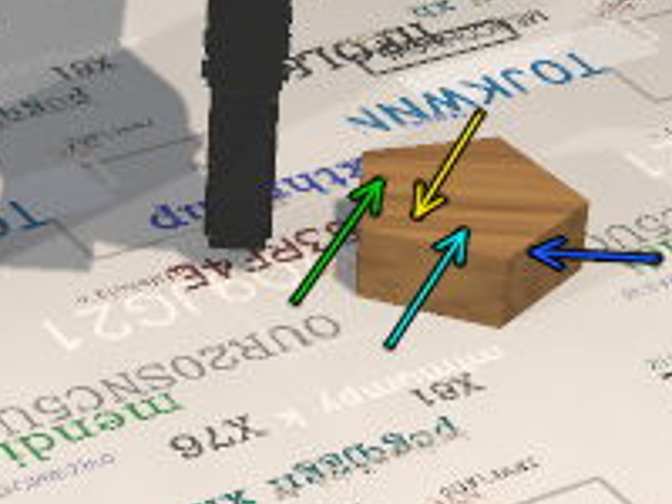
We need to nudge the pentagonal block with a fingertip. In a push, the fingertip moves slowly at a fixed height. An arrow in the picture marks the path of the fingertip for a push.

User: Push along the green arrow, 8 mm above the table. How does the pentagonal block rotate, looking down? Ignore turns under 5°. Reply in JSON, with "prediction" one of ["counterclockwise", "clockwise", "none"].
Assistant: {"prediction": "clockwise"}
